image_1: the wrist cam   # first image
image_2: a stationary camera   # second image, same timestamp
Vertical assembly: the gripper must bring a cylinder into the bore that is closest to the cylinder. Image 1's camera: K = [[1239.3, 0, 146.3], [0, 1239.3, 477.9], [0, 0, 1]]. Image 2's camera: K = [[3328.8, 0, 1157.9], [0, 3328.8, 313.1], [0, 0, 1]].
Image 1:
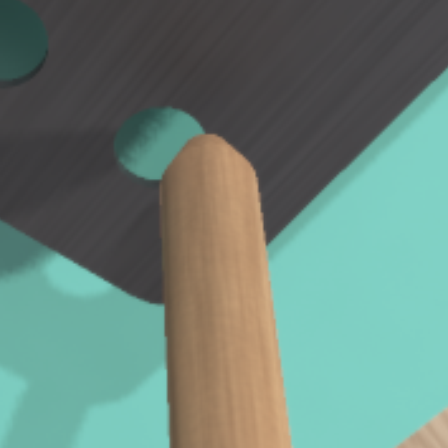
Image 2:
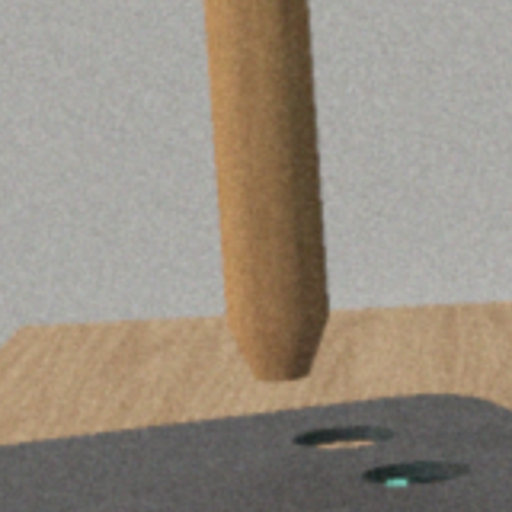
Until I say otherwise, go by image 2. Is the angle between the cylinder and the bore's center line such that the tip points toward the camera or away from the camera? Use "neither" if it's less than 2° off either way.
neither
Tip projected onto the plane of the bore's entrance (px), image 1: [202, 121]
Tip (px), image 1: [205, 155]

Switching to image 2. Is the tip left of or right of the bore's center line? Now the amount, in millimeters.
5.4 mm left
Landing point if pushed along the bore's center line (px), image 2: [286, 441]
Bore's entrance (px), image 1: [160, 148]
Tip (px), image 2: [282, 377]
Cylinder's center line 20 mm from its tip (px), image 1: [216, 281]
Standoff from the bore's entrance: 6.2 mm
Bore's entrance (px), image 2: [345, 436]
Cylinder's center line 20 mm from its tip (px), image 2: [268, 168]
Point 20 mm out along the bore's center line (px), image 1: [165, 267]
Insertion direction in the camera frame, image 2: [0.02, 0.99, 0.17]
